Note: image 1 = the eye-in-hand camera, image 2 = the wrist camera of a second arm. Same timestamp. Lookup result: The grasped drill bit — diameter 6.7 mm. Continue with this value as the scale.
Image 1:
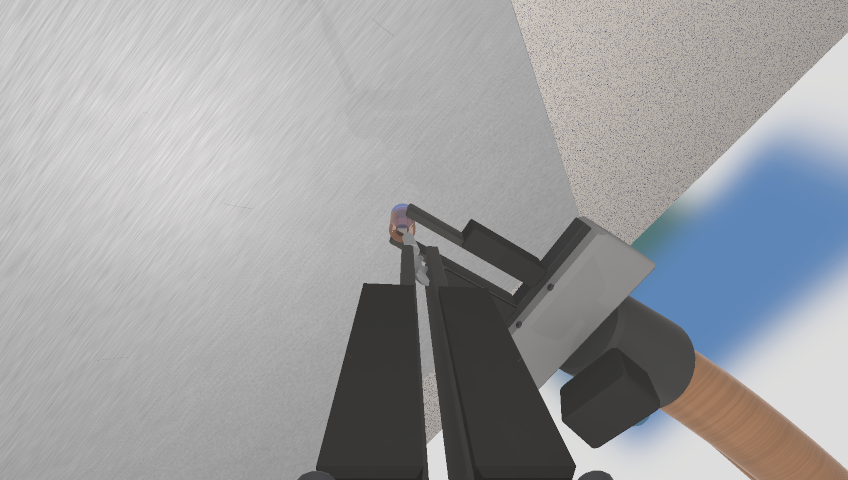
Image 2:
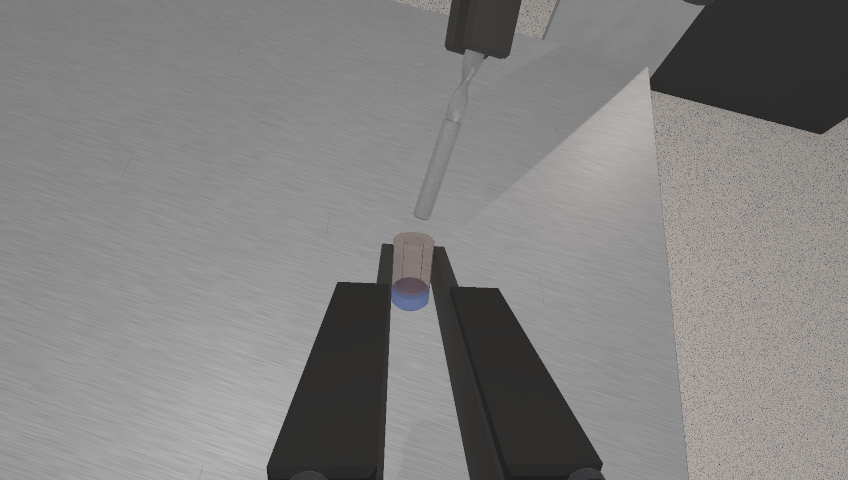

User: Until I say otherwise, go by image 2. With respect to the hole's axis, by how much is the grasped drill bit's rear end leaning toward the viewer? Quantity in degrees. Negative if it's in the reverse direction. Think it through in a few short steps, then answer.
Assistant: If it were straight, the grasped drill bit would be seen about 70° from end-on
It's seen about 75° from end-on
Its rear end leans 75 - 70 = 5° away from the viewer, so its leading end points toward the viewer
Final answer: -5
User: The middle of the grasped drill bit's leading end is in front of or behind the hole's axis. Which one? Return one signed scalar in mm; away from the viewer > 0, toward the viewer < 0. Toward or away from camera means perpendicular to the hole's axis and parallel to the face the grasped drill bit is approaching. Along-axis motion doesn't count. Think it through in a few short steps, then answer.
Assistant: Image 2: leading end at [420, 217], hole at [414, 239]
Image 1: leading end at [407, 237], hole at [402, 230]
Let g be the gap along the axis, d the offset away from image 2's camera, and s the offset to the right in image 2
s ≈ 2.0 mm
In image 2 it looks 8.7 mm out along the axis: 0.91 g + 0.41 d = 8.7
In image 1 it looks 3.5 mm across the axis (right is positive): -0.85 d + 0.53 s = 3.5
Solving: g = 10.9 mm, d = -2.9 mm
Final answer: -2.9
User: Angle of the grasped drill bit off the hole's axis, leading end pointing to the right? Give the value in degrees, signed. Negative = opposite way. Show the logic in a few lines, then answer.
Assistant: Leading end at [420, 217]
50 mm back along its center line: [465, 81]
If it were straight, that would be at [432, 73]
The difference has a component of 34.6 px to the right
At about 3.01 px/mm, that's 34.6 / 3.01 = 11.5 mm
Its rear end leans asin(11.5 / 50) = 13° that way, so its leading end points to the left
Final answer: -13
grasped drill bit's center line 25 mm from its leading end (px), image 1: [411, 246]
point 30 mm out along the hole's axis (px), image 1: [401, 252]
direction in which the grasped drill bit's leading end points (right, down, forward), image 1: [-0.11, -0.19, 0.98]
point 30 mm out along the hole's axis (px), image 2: [419, 165]
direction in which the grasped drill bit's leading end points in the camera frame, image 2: [-0.31, 0.90, 0.32]
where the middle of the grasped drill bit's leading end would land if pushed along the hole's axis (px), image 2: [418, 242]
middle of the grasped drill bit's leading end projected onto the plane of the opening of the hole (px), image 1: [407, 230]
